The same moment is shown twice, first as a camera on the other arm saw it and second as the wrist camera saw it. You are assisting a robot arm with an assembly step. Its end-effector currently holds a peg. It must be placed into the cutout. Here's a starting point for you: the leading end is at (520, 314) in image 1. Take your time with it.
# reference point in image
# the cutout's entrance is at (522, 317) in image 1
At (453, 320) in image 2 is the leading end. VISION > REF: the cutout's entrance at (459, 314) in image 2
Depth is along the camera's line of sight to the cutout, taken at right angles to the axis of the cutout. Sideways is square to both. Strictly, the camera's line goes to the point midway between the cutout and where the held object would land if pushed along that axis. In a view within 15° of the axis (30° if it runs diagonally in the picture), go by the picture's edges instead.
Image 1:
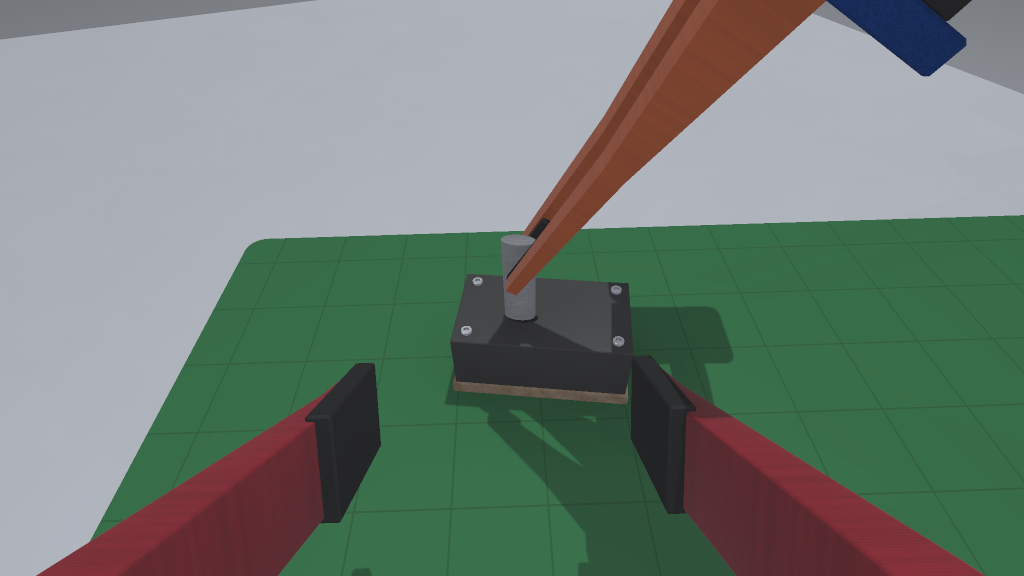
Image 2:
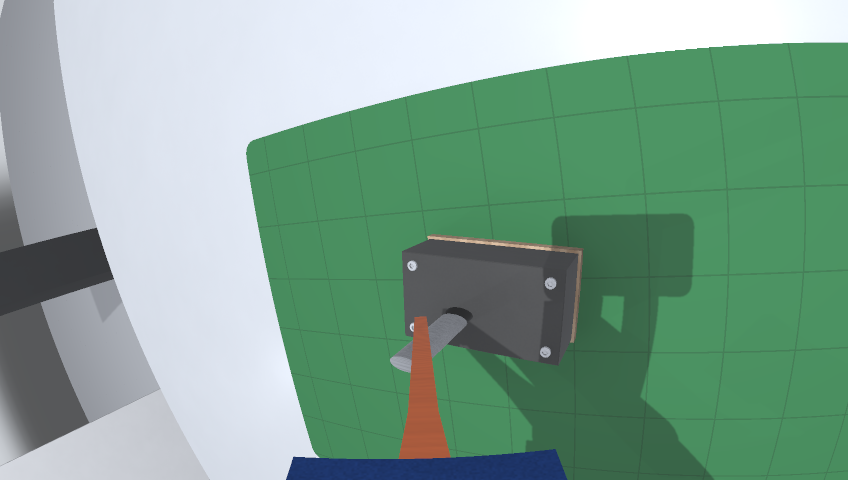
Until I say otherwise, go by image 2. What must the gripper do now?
Move the peg 0.5 mm up in the image and 1.8 mm towards the camera. Then guide it straight in.
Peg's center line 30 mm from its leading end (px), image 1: (518, 258)
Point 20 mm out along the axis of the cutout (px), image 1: (522, 280)
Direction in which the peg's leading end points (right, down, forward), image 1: [0.02, 0.69, 0.72]
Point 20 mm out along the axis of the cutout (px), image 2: (436, 332)
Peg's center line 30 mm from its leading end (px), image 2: (417, 353)
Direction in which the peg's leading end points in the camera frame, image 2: [0.50, -0.26, 0.83]
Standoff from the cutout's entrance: 3.1 mm
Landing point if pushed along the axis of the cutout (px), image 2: (457, 317)
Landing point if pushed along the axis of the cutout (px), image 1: (520, 320)
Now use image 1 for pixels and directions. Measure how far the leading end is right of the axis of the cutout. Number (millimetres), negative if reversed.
-1.1
